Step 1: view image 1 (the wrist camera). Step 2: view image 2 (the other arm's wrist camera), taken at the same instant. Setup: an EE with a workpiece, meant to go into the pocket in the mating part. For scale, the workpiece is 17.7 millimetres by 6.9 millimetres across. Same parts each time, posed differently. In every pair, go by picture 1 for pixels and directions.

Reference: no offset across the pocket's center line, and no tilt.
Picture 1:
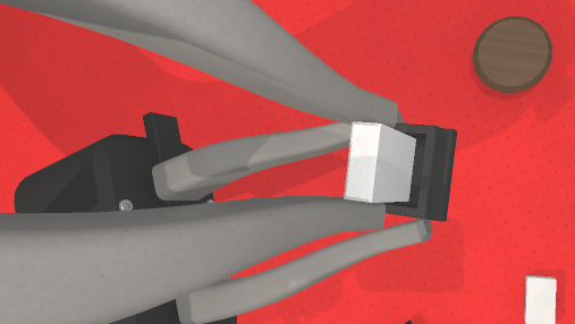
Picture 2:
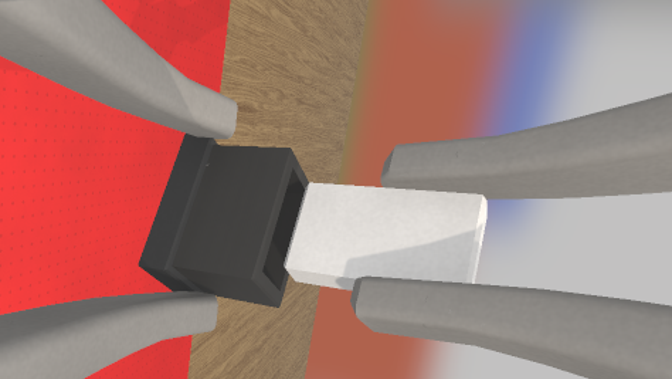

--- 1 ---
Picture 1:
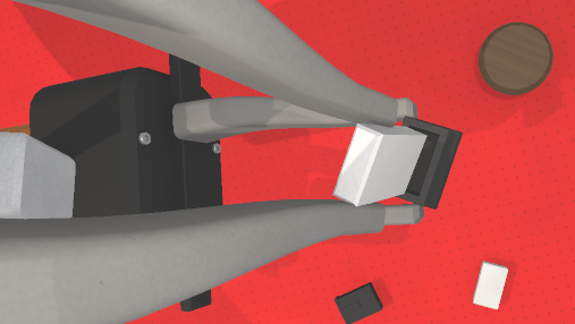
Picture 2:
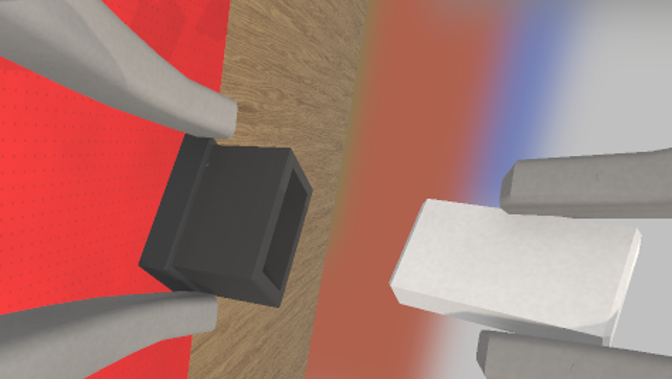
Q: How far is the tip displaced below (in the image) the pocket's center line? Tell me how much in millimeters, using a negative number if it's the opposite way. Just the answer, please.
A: 0.9
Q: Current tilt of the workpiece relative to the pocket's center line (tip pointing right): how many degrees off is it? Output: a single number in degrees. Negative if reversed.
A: 9
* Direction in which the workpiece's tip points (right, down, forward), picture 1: [0.44, -0.10, 0.89]

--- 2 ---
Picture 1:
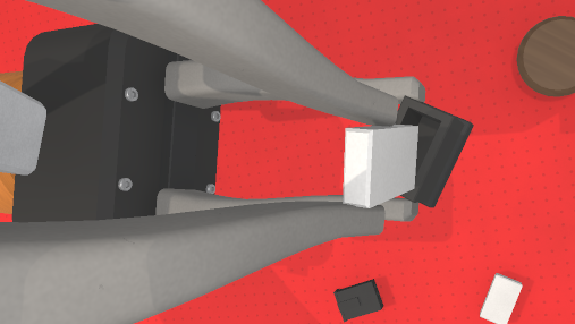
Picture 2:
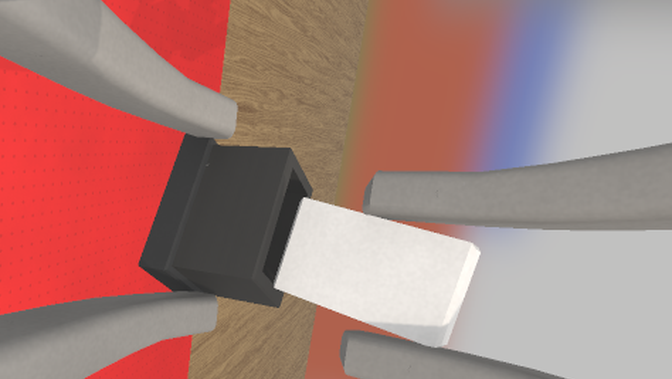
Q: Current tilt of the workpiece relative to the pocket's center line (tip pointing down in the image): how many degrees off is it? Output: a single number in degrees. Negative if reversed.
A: -11
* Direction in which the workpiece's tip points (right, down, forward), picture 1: [0.44, -0.15, 0.88]

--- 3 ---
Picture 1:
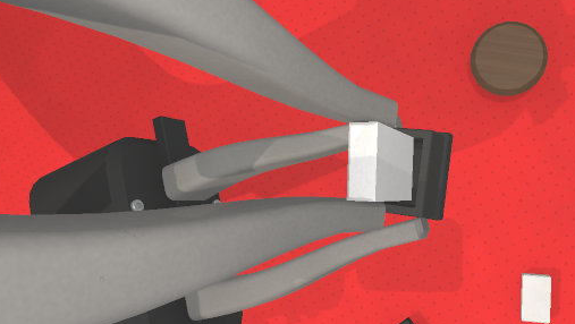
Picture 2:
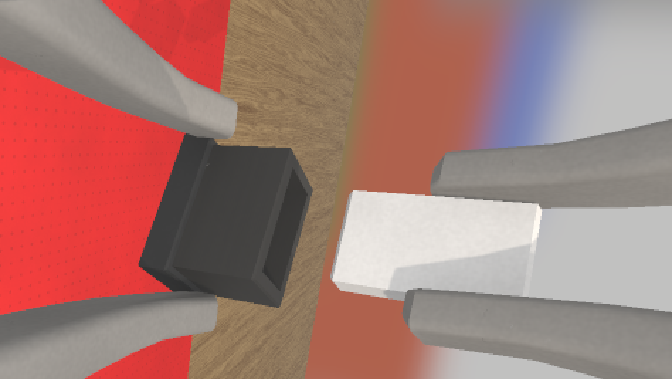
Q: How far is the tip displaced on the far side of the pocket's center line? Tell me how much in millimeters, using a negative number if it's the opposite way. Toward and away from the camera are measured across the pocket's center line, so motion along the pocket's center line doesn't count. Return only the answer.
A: -2.8
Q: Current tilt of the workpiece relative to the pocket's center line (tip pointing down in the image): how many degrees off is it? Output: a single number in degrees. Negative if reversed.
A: 0
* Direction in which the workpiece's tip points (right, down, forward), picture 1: [0.37, 0.01, 0.93]

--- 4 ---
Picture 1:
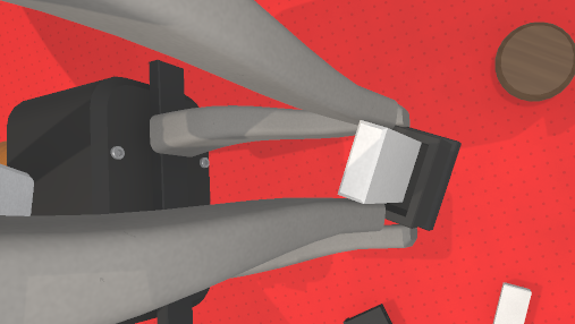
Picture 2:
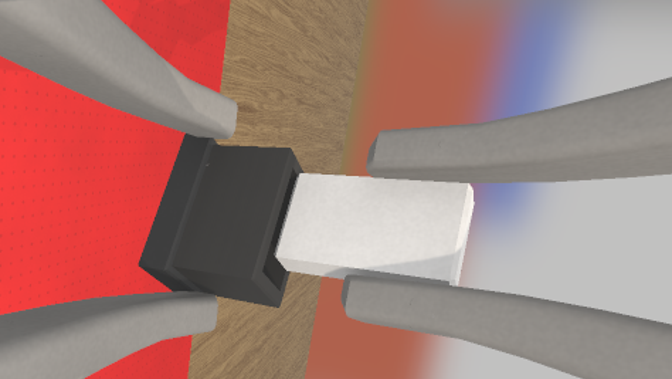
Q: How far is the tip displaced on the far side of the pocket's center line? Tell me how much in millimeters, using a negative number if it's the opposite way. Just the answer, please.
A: -0.2
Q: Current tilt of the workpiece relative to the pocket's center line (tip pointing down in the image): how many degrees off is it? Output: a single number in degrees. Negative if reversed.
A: 0
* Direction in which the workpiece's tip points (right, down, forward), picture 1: [0.37, 0.01, 0.93]
